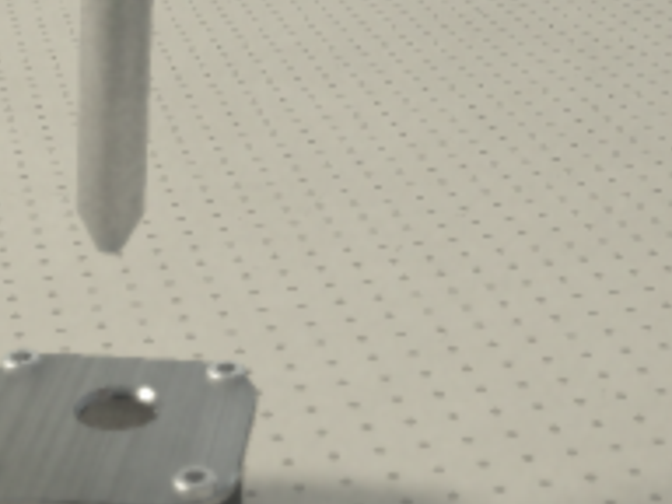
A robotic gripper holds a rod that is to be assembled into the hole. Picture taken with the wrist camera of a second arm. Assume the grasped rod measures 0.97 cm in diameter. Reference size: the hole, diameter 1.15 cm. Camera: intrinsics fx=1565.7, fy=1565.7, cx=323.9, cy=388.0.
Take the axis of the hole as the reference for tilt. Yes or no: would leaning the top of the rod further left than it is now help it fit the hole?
yes
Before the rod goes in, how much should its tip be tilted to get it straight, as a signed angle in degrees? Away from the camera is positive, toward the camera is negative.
+8°
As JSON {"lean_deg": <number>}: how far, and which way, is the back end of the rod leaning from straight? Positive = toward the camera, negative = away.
{"lean_deg": -8}
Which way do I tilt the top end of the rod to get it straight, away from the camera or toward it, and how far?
Toward the camera, 8 degrees
